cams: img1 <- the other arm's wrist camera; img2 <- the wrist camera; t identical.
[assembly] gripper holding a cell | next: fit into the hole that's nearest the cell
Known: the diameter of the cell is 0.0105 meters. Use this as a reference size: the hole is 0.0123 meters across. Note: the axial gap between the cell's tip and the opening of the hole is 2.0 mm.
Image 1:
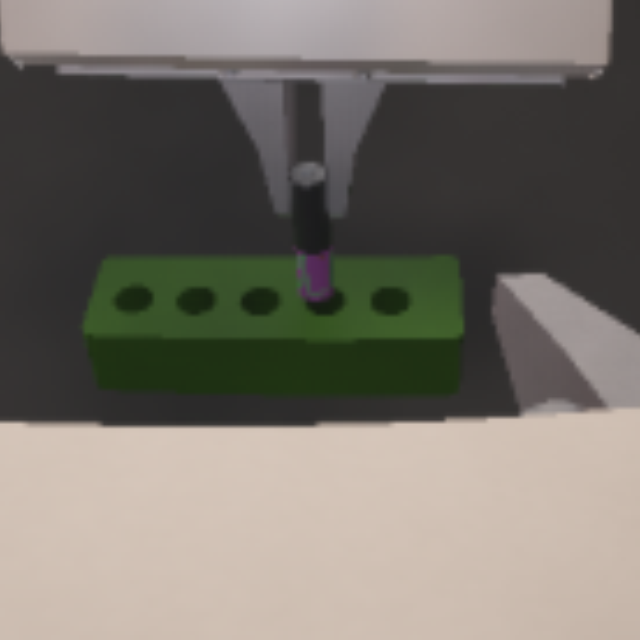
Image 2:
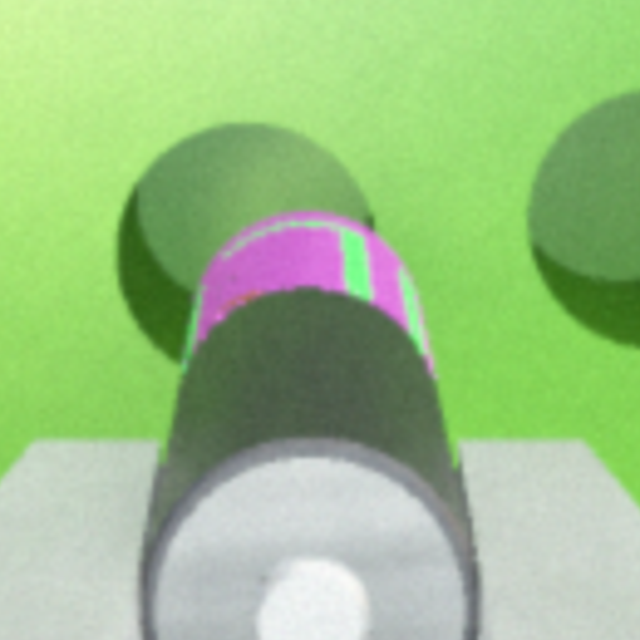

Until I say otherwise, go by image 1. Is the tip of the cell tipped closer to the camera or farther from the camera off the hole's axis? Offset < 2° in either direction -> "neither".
neither

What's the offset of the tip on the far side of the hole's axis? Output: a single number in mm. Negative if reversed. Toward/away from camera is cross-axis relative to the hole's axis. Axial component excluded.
3.4

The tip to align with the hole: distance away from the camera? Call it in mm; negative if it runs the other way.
-3.4

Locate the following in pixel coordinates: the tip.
(316, 289)

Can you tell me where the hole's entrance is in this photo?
(325, 301)

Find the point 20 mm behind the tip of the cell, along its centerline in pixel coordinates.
(313, 239)

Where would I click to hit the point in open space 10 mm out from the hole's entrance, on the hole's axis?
(323, 276)

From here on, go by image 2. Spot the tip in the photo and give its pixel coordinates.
(306, 324)

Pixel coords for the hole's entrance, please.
(246, 253)

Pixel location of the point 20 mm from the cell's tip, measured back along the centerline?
(307, 427)

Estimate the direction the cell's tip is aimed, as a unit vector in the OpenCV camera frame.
[0.00, -0.01, 1.00]

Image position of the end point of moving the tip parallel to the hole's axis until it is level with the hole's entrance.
(306, 315)

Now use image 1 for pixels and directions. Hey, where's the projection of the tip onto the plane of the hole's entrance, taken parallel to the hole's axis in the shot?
(317, 294)

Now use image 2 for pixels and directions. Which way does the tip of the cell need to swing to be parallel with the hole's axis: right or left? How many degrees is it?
0°
